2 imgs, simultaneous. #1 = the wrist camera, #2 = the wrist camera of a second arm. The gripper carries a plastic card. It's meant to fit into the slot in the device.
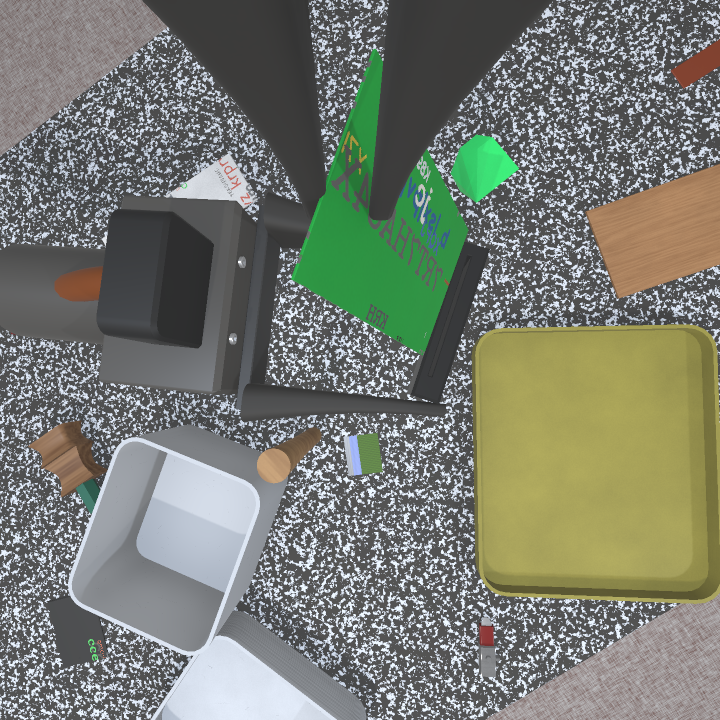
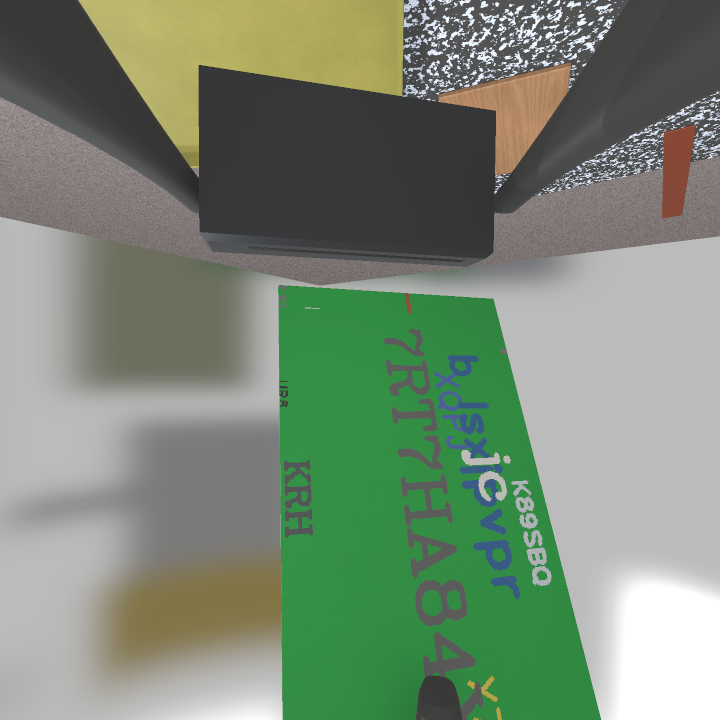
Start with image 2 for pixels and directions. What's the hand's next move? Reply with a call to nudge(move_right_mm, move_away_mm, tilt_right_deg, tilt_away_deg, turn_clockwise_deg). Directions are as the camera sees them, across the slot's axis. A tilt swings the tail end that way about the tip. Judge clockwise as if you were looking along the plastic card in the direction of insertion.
nudge(-7.4, 3.7, -6, 25, -2)
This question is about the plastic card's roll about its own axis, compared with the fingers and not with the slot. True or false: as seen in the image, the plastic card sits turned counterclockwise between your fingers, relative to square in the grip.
False
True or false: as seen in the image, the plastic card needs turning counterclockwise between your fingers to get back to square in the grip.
True
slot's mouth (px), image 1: x=450, y=315
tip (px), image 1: x=445, y=292
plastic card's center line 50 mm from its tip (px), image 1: x=396, y=237
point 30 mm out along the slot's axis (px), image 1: x=463, y=300
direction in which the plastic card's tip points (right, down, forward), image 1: [0.49, 0.17, 0.86]
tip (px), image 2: x=392, y=292
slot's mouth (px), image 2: x=362, y=254
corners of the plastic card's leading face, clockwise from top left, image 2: x=284, y=284, x=488, y=297, x=486, y=299, x=284, y=287
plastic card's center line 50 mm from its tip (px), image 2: x=423, y=514
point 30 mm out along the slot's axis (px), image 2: x=361, y=375
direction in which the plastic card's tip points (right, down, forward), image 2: [-0.08, -0.92, 0.39]
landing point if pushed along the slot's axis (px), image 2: x=393, y=250
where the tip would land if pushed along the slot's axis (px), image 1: x=441, y=298
